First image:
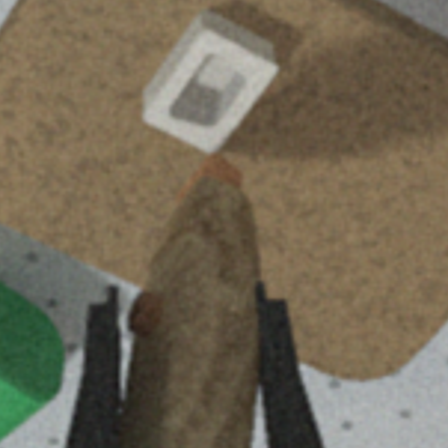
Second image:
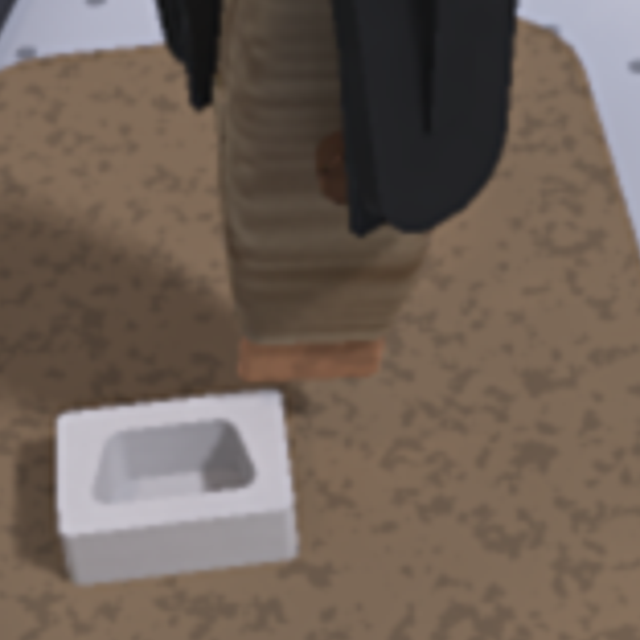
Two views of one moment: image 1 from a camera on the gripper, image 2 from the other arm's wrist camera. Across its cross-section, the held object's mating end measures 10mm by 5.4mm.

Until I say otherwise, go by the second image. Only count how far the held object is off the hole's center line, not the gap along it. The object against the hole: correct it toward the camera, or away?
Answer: toward the camera
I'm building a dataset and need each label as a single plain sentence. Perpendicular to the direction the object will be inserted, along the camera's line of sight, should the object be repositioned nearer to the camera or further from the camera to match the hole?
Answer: It should be repositioned nearer to the camera.
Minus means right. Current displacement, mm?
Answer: -10 mm
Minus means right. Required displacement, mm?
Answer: 10 mm
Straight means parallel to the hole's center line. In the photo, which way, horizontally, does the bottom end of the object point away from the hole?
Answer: Left
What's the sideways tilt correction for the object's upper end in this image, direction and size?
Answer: Left, 8°
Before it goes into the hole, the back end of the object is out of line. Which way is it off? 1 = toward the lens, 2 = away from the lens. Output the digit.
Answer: 1
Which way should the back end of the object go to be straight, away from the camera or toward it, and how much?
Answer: Away from the camera, 4 degrees.
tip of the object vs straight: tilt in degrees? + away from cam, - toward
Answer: +4°
